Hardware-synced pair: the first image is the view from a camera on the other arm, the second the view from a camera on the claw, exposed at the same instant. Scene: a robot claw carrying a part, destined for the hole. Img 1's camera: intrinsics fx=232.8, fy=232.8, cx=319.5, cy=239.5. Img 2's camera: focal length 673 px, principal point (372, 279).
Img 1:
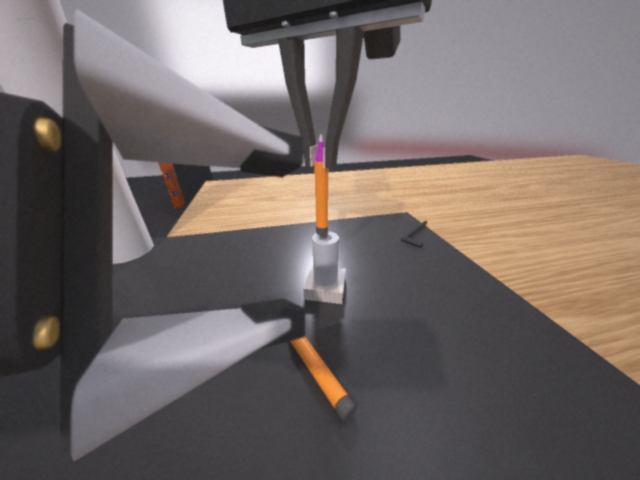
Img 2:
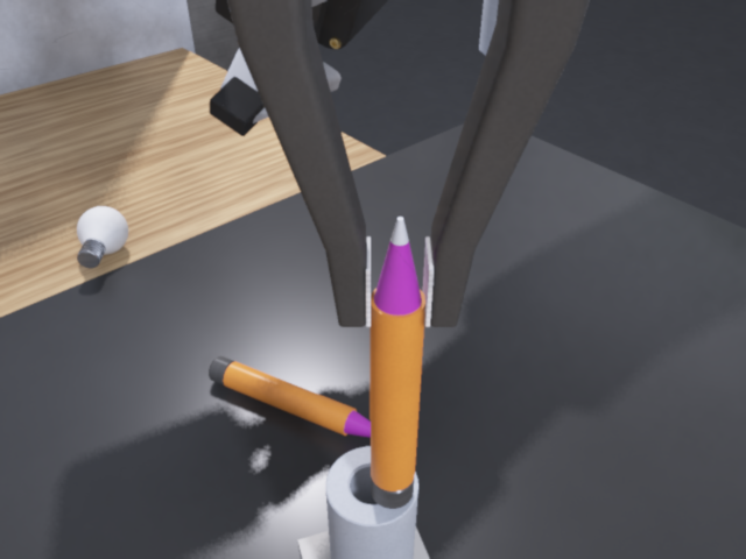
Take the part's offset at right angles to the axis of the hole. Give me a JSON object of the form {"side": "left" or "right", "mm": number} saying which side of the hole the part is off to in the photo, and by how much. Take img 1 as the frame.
{"side": "left", "mm": 3.2}
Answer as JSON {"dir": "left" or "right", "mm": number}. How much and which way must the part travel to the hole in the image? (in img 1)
{"dir": "right", "mm": 3.2}
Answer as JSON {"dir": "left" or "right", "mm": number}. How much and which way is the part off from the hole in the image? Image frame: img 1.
{"dir": "left", "mm": 3.2}
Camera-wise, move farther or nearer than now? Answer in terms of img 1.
Nearer
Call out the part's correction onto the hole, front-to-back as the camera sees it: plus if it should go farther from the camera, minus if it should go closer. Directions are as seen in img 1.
-5.7 mm
